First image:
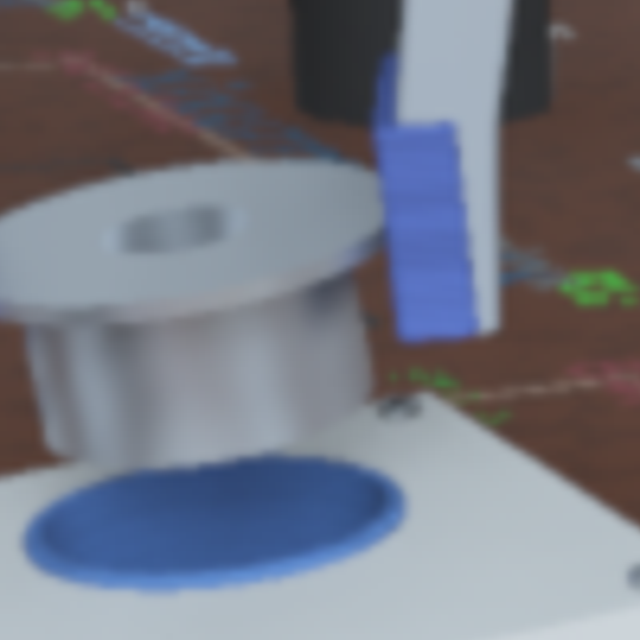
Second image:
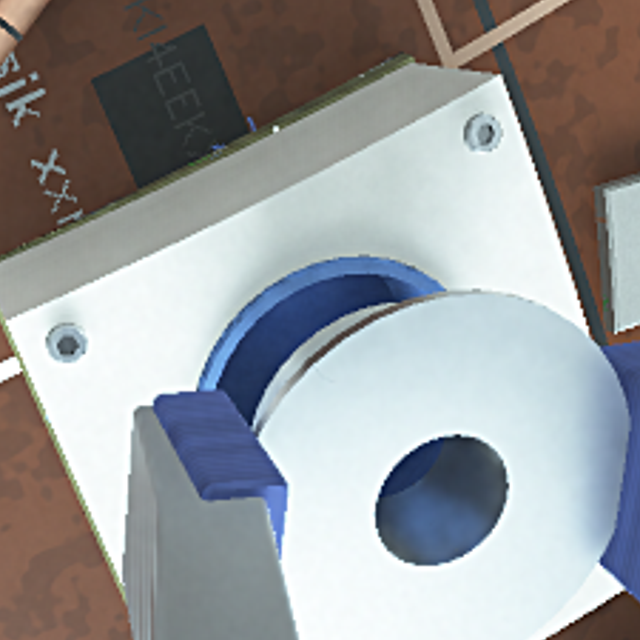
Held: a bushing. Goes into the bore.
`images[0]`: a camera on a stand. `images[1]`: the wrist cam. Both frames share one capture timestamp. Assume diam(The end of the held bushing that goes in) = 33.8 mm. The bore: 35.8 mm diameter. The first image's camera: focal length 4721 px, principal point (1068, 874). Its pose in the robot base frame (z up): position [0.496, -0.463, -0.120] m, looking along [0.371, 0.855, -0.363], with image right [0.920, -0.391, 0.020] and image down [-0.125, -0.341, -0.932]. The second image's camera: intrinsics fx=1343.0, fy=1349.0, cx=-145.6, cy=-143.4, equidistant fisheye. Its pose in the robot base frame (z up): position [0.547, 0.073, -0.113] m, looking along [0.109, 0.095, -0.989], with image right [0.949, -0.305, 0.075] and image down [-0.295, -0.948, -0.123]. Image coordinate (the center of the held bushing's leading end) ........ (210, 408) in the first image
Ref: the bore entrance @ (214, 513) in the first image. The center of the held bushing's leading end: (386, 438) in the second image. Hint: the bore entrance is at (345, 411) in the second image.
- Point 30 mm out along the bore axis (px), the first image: (177, 236)
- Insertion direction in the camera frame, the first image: [0.05, 0.92, 0.40]
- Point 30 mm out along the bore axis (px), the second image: (441, 493)
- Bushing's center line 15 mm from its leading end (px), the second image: (428, 486)
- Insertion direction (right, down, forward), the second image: [0.00, 0.09, 1.00]
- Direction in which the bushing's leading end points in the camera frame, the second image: [0.06, 0.06, 1.00]
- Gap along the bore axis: 11 mm
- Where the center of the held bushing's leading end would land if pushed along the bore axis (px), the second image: (352, 410)
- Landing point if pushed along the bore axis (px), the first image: (224, 512)

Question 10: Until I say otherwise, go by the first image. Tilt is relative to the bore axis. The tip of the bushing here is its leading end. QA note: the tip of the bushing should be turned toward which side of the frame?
Left

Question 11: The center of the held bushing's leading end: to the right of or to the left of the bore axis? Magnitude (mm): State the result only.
Right, 1 mm

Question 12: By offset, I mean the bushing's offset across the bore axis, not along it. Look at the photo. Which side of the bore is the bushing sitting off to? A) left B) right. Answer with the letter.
B
